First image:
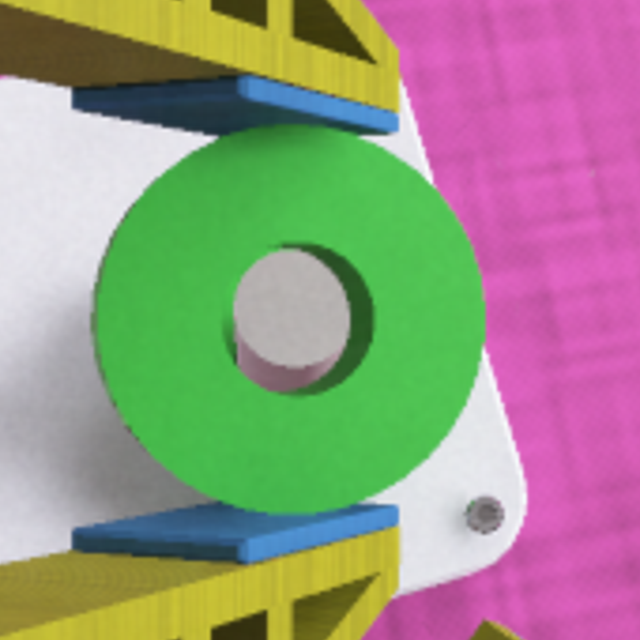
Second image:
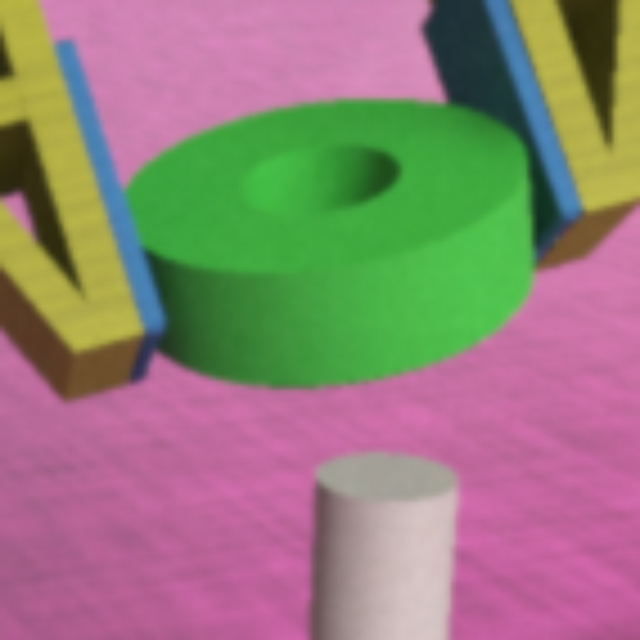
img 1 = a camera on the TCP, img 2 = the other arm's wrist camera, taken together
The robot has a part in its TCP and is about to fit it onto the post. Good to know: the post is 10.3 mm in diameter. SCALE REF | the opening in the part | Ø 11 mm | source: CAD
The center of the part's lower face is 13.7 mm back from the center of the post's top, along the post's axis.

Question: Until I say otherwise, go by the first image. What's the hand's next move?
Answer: Swing the part's tail end 9° left and 12° up in the image, pivoting on its lower end. Shift the part 1.4 mm right and 4.1 mm up in the image. Then push it straight on.
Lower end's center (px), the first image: (278,319)
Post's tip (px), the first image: (295,307)
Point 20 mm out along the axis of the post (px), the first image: (300,247)
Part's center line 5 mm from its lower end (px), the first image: (290,319)
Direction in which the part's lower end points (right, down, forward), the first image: [-0.32, 0.00, 0.95]
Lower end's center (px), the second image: (334,290)
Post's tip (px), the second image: (386,476)
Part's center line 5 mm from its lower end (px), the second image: (326,226)
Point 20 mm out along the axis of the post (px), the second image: (400,205)
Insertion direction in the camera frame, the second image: [-0.01, 0.94, 0.35]
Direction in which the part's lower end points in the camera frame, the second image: [0.15, 0.83, 0.53]
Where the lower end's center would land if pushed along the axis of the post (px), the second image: (326,473)
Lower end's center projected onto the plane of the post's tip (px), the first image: (277,354)
